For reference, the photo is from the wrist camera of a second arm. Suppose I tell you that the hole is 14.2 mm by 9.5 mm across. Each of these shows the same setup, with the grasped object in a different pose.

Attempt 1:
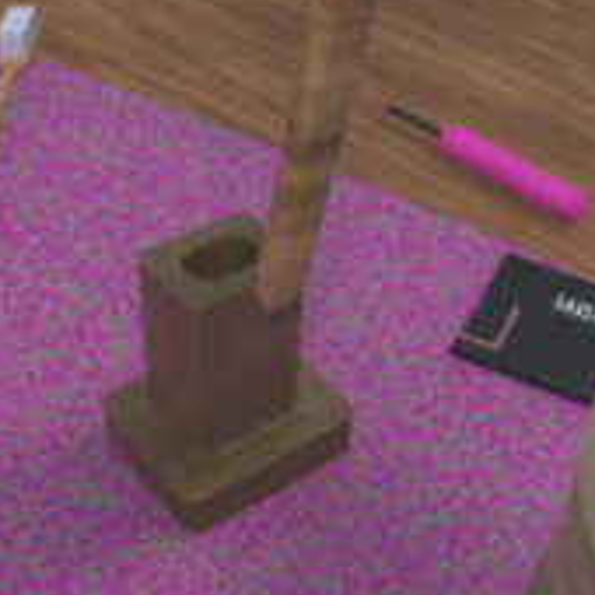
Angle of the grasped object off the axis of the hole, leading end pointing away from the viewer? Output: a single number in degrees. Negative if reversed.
3.3
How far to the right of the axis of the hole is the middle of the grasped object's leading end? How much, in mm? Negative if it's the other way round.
9
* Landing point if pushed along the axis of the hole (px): [276, 303]

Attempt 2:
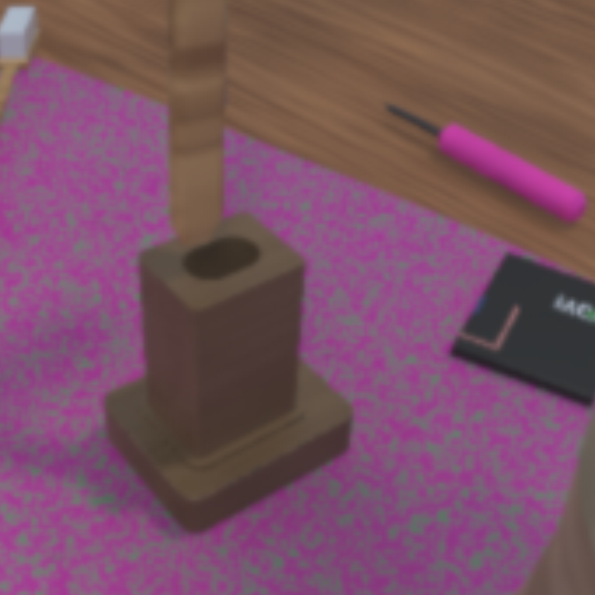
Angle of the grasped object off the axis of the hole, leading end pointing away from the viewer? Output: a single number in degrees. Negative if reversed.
-9.4
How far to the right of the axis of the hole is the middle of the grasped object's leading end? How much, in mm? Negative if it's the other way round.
-4
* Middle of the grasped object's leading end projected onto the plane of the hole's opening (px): [196, 267]

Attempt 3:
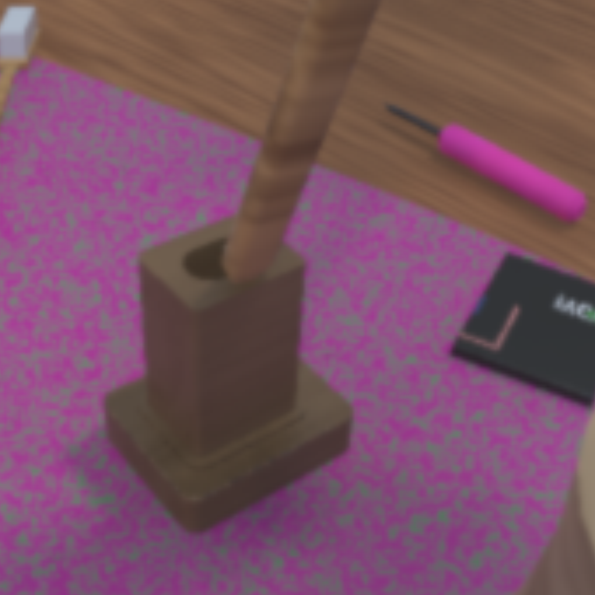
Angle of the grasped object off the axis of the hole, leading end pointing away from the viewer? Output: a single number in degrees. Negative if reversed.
12.7
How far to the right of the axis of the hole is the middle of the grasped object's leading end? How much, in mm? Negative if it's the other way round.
4
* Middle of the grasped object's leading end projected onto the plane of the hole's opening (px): [243, 277]

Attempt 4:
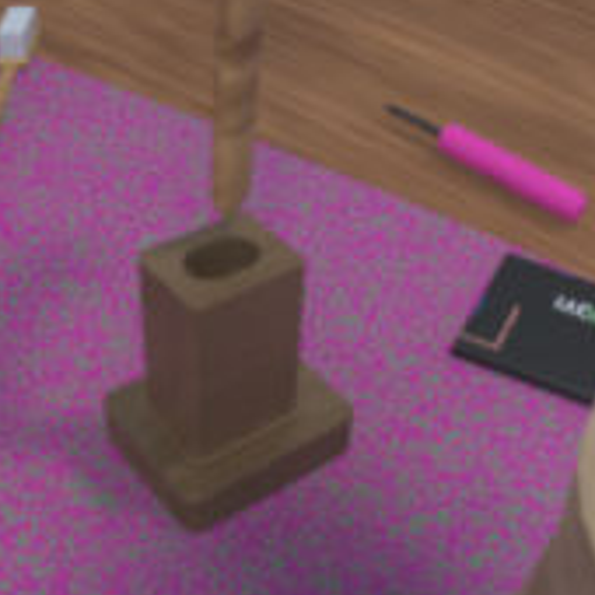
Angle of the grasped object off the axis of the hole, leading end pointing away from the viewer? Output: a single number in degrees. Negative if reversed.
-1.9
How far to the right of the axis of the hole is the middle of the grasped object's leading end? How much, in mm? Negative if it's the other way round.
1
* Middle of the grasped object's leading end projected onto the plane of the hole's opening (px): [230, 232]
